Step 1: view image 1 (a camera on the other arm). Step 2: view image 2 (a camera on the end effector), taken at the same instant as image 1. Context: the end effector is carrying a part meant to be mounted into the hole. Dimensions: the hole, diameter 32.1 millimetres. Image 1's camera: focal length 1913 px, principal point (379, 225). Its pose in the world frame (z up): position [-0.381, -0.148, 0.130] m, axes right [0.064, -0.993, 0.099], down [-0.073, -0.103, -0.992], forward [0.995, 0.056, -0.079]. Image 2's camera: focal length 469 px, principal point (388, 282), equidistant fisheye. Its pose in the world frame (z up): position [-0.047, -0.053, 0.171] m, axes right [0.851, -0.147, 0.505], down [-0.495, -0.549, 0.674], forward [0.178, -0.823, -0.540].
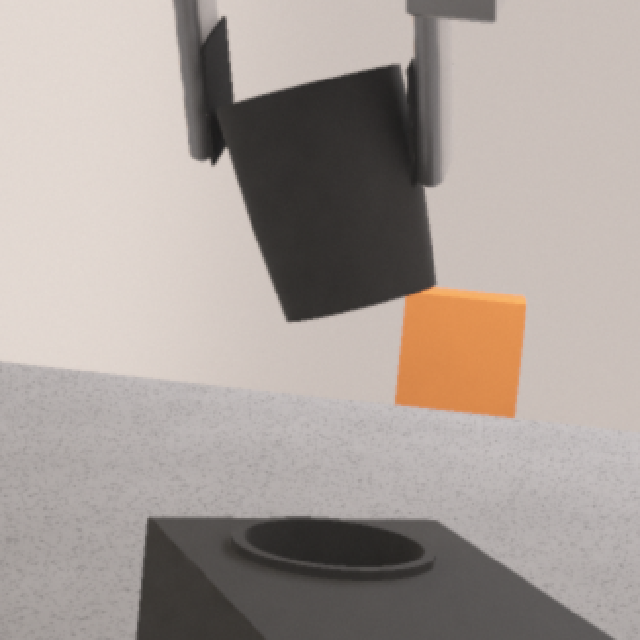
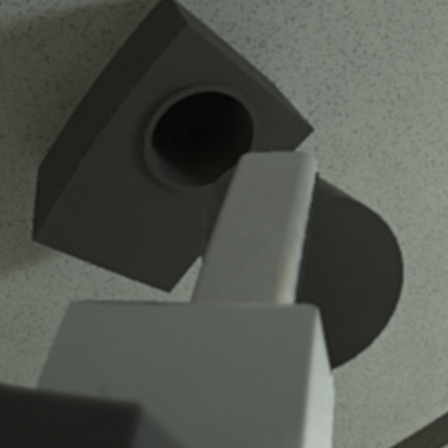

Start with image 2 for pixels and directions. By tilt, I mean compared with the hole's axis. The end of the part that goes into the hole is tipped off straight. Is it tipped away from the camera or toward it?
away
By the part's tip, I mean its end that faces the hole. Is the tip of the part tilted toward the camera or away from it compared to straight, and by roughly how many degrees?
Away from the camera, 20°
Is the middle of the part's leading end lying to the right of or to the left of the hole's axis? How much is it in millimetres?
right, 4.5 mm
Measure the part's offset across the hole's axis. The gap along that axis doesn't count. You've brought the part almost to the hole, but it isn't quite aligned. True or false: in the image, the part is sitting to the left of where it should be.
False
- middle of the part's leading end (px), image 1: (361, 302)
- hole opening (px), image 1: (334, 542)
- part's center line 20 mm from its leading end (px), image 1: (334, 192)
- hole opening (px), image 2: (203, 141)
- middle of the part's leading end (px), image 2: (261, 216)
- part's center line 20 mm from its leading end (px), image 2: (282, 249)
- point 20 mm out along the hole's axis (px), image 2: (219, 175)
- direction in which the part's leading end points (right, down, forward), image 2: [-0.44, -0.44, 0.78]
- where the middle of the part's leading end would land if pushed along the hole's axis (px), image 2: (217, 134)
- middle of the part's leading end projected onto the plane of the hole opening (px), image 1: (338, 536)
